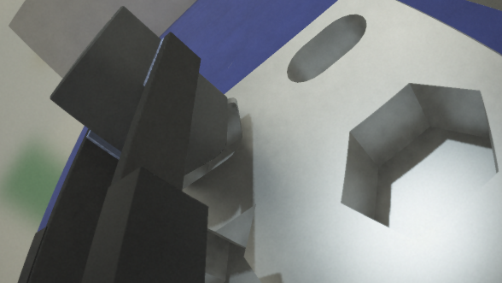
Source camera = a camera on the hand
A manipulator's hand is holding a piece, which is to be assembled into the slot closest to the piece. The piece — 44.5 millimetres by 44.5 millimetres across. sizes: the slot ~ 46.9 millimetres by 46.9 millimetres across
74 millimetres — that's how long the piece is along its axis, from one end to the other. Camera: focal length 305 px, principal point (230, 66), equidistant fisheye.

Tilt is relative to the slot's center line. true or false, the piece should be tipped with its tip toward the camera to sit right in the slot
true
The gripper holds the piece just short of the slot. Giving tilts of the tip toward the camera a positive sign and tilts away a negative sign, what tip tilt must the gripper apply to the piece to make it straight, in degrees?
+2°
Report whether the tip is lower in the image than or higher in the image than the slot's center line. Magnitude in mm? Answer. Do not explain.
0.8 mm lower
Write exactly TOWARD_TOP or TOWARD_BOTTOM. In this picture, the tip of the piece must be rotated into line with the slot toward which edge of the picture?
TOWARD_BOTTOM
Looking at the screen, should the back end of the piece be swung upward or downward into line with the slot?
upward
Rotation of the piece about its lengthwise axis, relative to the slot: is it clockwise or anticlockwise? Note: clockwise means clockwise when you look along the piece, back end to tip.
Clockwise
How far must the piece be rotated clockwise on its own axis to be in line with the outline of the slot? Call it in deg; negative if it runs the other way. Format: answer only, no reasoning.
-8
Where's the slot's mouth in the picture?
(204, 142)
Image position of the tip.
(197, 138)
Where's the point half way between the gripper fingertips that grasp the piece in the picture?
(148, 78)
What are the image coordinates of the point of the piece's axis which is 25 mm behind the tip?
(162, 112)
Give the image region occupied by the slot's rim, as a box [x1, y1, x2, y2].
[172, 94, 241, 193]
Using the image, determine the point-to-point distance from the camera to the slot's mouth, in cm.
16.8 cm
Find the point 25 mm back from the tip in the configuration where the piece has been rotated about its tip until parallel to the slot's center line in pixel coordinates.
(162, 110)
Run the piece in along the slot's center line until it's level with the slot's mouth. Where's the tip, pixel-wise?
(204, 143)
